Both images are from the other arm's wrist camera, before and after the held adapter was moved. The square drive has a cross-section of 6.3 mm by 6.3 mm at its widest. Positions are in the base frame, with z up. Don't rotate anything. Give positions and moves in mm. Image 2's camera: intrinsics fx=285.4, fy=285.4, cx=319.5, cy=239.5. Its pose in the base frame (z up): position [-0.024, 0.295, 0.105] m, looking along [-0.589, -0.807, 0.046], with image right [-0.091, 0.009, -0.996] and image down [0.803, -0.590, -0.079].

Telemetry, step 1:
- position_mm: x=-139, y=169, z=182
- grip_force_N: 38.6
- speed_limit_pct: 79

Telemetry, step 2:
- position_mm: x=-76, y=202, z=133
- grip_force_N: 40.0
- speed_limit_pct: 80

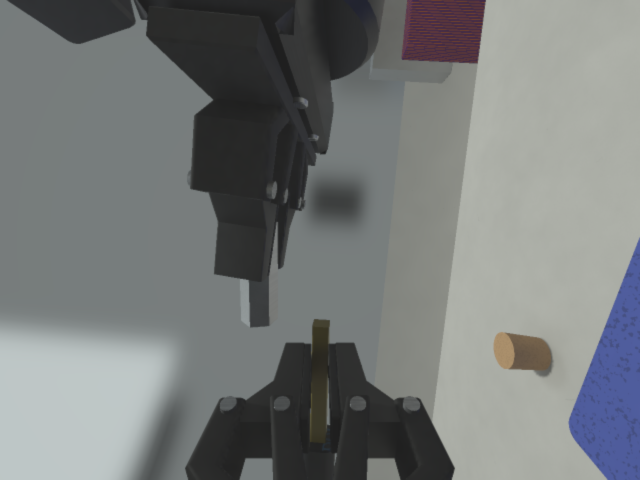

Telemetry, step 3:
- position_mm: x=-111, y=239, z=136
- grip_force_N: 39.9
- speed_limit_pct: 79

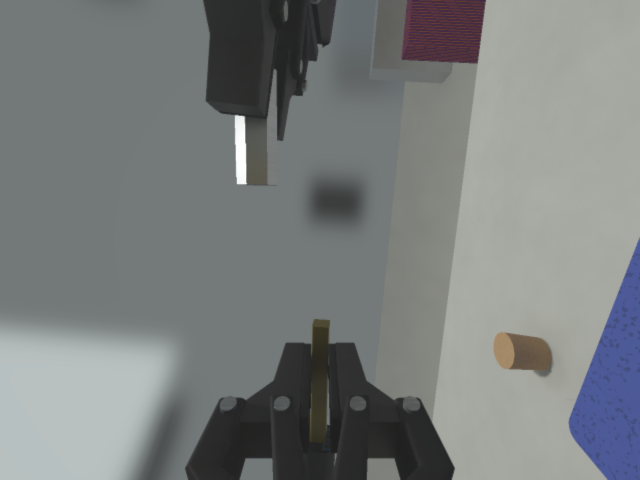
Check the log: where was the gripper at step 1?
x=-139, y=169, z=182
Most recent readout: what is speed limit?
79%
